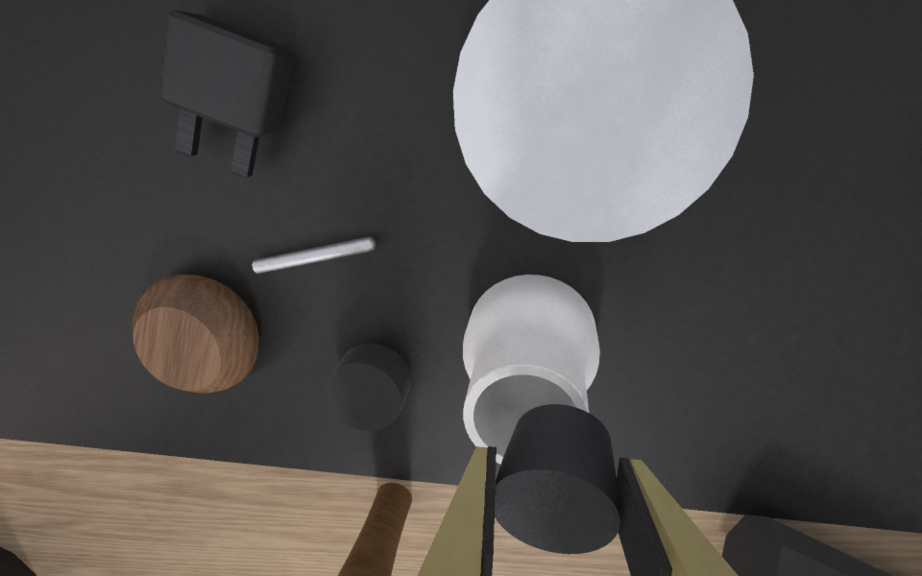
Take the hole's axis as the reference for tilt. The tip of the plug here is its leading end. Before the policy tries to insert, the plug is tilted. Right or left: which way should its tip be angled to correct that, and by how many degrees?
Left, 6 degrees

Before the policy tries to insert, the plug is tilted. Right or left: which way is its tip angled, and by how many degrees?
Right, 6 degrees

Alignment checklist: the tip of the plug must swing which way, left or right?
left

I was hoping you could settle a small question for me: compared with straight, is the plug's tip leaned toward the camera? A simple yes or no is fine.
Yes

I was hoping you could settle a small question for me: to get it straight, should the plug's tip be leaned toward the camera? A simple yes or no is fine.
No

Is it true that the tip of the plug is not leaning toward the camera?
No

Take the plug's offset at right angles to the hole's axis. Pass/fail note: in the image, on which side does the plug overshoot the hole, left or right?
Right

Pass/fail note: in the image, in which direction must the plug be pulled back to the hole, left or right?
Left

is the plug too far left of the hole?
no

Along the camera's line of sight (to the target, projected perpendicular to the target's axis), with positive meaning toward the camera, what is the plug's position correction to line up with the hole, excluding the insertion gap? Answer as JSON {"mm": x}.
{"mm": 2.6}

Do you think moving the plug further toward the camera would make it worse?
No
